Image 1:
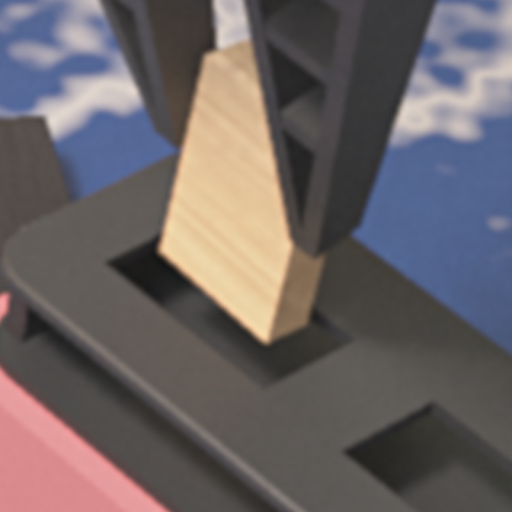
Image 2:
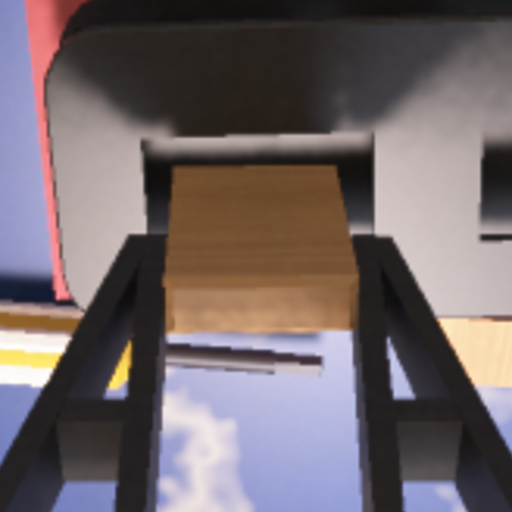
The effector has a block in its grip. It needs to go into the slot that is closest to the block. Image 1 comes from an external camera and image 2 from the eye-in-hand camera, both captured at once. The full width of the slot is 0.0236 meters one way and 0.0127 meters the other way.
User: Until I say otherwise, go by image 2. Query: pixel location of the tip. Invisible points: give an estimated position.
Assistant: (254, 187)
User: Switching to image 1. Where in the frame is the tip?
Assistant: (231, 292)
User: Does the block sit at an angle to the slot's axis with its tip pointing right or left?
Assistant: Left
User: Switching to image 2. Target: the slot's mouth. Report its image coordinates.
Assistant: (259, 193)
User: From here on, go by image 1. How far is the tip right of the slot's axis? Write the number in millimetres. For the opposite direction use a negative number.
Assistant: 0.1
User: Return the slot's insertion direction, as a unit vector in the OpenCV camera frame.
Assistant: [0.04, 0.72, 0.69]
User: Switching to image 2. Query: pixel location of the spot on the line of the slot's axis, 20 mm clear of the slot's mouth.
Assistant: (259, 284)
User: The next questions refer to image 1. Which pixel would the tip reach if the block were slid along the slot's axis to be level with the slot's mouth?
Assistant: (230, 295)
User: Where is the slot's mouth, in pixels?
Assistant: (228, 301)
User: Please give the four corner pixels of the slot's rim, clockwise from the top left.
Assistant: (103, 262), (194, 216), (355, 340), (263, 389)
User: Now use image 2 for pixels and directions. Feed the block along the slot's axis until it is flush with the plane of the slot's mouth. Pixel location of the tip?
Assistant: (254, 186)
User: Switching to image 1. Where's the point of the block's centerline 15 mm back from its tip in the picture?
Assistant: (258, 181)
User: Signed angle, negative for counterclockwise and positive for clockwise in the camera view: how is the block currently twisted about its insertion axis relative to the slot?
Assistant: 2°
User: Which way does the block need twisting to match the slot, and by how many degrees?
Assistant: Counterclockwise, 2°
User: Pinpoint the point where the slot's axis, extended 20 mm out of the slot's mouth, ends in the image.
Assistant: (255, 151)
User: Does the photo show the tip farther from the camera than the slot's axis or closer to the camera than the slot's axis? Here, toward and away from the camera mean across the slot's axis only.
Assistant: Farther
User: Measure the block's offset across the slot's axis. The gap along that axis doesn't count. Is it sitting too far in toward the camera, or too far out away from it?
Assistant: Too far out away from it
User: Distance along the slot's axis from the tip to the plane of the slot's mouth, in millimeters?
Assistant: 0.4 mm
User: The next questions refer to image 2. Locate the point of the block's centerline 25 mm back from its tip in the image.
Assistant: (261, 295)
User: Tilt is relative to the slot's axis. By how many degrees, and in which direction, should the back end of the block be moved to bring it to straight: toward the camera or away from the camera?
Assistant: 2°, away from the camera
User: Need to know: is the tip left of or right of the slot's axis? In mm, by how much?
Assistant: Left, 0.5 mm
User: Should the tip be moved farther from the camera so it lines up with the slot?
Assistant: Yes
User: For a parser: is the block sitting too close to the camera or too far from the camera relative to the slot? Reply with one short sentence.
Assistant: It is too close to the camera.
